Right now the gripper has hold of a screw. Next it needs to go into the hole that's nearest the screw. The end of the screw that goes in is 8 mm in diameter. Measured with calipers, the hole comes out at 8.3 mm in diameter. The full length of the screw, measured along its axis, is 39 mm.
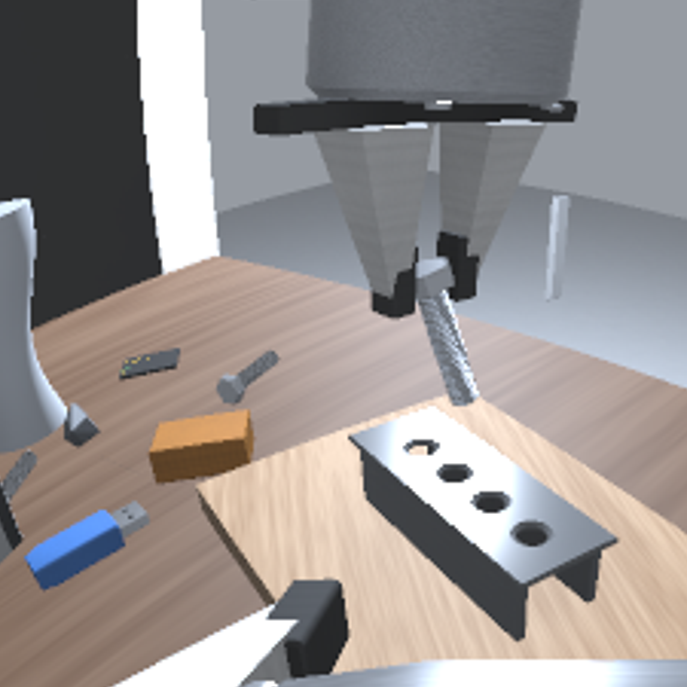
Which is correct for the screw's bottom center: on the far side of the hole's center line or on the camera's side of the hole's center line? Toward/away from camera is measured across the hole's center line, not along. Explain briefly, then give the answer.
Bottom at (465, 399), hole at (454, 472)
Gap along the axis ≈ 25.2 mm
Pushed straight in, it lands at (465, 477)
Its miss has a component of 5.1 px towards the camera
Scale that way ≈ 1.91 px/mm
Offset = 5.1 / 1.91 = 2.7 mm
So: Camera's side

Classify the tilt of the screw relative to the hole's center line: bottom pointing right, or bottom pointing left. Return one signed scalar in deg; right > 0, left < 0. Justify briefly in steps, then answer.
Bottom at (465, 399)
30 mm back along its center line: (432, 299)
If it were straight, that would be at (466, 292)
The difference has a component of 33.1 px left
At about 4.08 px/mm, that's 33.1 / 4.08 = 8.1 mm
Its rear end leans asin(8.1 / 30) = 16° that way, so its bottom points right
So: 16

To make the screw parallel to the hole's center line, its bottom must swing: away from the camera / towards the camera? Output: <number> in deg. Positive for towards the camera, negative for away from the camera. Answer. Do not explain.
3

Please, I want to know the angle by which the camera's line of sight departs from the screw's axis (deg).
61°

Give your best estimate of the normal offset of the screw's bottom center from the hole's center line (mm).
4.1 mm
